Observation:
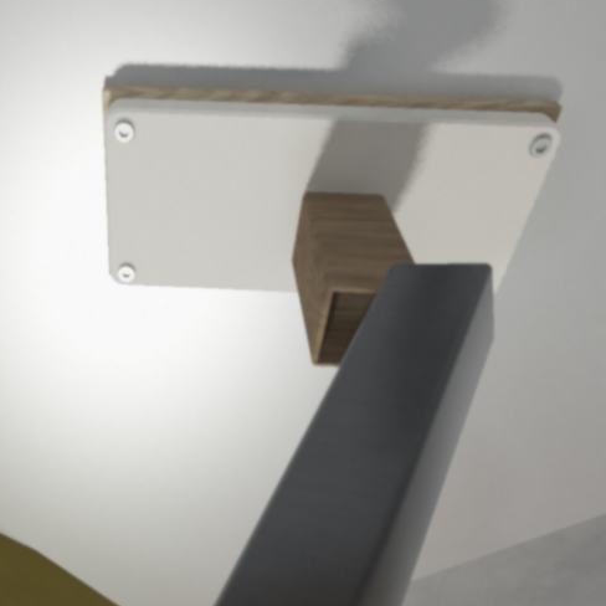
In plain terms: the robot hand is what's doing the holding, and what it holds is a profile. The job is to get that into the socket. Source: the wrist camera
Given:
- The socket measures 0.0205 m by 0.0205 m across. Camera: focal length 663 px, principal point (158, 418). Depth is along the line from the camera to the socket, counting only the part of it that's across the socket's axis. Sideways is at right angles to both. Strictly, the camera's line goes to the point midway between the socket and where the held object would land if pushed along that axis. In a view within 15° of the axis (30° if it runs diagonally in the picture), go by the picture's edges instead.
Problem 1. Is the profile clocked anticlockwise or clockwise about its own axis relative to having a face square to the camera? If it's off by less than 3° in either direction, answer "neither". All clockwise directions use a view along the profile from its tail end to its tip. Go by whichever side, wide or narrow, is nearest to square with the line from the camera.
anticlockwise
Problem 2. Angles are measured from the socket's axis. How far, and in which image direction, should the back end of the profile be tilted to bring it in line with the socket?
27° to the right
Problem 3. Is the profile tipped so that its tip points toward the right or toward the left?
Its tip points toward the right.
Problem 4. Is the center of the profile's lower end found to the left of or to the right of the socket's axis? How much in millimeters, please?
17 mm right
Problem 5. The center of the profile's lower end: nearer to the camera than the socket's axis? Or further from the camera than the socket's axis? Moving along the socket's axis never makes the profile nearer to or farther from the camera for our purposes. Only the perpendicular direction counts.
nearer
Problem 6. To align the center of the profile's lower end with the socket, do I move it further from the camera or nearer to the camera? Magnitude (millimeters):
4 mm further
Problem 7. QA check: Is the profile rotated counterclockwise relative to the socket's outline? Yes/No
Yes
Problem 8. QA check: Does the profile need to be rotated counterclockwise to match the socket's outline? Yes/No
No
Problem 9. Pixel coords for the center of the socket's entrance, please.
(368, 330)
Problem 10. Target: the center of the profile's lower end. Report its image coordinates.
(442, 303)
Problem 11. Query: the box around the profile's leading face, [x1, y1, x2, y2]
[390, 262, 494, 342]
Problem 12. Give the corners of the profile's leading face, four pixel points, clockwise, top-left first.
(390, 263), (492, 262), (494, 342), (400, 337)
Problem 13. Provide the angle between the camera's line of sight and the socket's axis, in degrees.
38
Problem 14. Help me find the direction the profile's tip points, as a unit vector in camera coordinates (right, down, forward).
[0.49, -0.69, 0.54]
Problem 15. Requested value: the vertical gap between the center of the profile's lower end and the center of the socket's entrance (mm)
6
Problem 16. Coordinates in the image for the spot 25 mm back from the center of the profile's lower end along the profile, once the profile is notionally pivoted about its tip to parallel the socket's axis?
(478, 376)
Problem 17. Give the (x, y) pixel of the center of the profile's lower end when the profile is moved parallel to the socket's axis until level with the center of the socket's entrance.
(435, 288)
